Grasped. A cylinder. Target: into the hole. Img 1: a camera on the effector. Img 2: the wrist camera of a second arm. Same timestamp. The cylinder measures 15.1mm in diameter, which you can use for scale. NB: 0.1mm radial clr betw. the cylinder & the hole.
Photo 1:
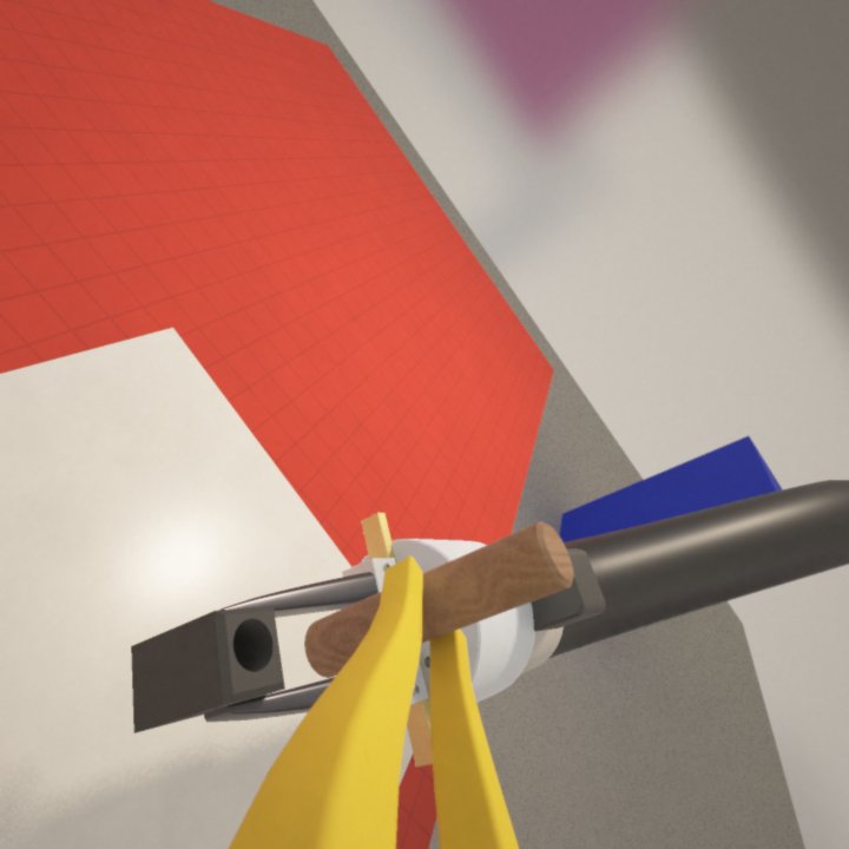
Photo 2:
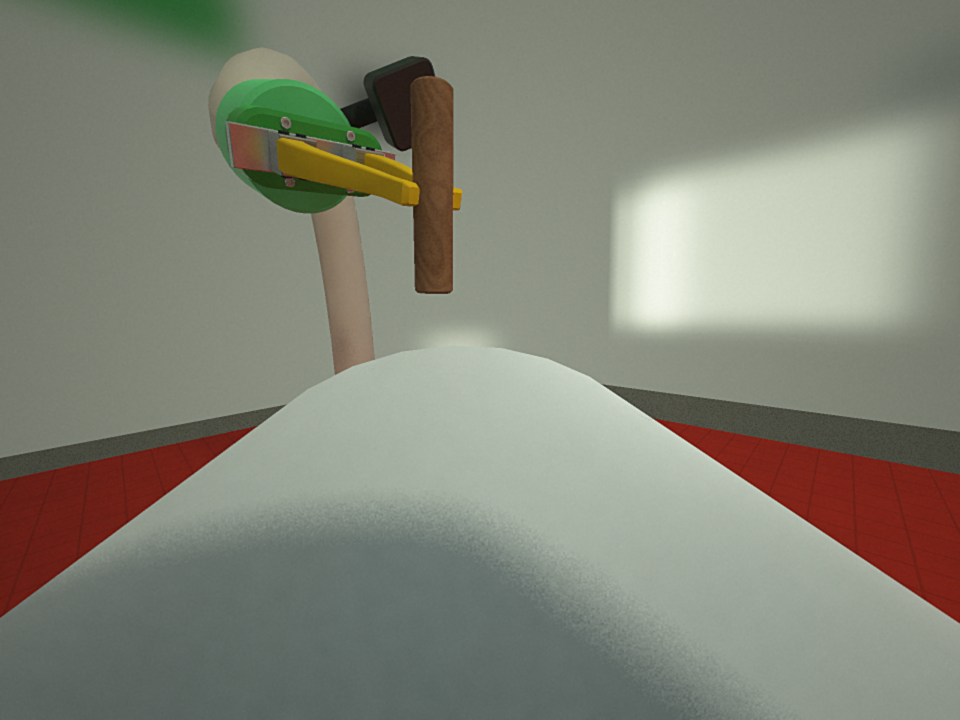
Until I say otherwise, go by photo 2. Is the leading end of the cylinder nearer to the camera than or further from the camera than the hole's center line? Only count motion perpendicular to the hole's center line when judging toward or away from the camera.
further
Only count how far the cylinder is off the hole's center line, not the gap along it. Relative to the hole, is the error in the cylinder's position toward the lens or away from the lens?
Away from the lens
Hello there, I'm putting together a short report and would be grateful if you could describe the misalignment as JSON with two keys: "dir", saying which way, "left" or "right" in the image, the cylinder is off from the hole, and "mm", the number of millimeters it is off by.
{"dir": "left", "mm": 7.8}
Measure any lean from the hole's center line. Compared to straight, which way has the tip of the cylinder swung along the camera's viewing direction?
Toward the camera
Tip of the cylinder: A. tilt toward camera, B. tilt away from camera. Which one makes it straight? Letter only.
B
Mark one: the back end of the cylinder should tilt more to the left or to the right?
left
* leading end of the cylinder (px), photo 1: [322, 649]
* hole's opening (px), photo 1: [253, 644]
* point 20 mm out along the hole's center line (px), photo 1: [302, 626]
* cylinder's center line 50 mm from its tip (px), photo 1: [475, 586]
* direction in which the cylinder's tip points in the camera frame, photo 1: [-0.80, 0.46, 0.39]
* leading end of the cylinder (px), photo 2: [433, 292]
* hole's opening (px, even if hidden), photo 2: [455, 359]
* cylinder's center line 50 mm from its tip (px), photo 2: [432, 154]
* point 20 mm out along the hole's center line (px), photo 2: [454, 312]
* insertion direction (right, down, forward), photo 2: [0.01, 0.96, 0.28]
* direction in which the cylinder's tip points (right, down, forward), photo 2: [-0.02, 0.97, 0.25]
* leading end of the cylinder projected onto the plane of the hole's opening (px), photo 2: [437, 359]
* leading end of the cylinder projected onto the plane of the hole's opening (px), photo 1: [251, 673]
